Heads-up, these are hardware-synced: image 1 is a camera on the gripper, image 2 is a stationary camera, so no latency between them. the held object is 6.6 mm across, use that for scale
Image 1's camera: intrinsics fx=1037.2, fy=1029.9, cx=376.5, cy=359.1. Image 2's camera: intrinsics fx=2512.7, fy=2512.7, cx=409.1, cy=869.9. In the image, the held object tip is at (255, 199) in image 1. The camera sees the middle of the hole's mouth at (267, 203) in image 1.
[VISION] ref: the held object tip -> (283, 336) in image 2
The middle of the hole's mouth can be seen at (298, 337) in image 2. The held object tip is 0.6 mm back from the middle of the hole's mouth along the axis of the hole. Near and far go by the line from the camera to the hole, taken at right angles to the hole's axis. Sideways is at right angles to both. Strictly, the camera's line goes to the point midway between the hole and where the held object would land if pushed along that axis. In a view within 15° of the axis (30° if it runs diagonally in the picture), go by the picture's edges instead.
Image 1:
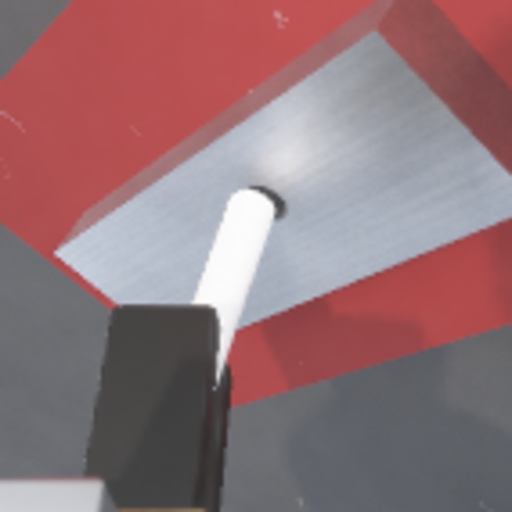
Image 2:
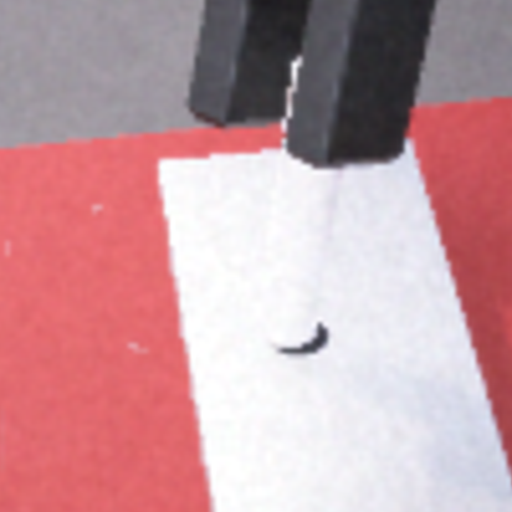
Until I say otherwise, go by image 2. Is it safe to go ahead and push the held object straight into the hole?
No. Tilt the held object's back end 11.6° left, pivoting on its tip. Shift the held object 1.7 mm right and 0.6 mm away from the camera. Then push it straight in.
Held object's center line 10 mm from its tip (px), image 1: (235, 255)
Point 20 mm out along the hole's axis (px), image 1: (202, 304)
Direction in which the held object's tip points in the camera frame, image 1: [0.23, -0.87, 0.43]
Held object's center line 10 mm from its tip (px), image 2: (296, 255)
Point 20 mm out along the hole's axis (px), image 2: (287, 172)
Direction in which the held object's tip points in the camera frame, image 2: [-0.17, 0.71, 0.68]
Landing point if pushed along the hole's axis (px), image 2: (283, 341)
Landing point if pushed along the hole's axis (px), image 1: (257, 196)
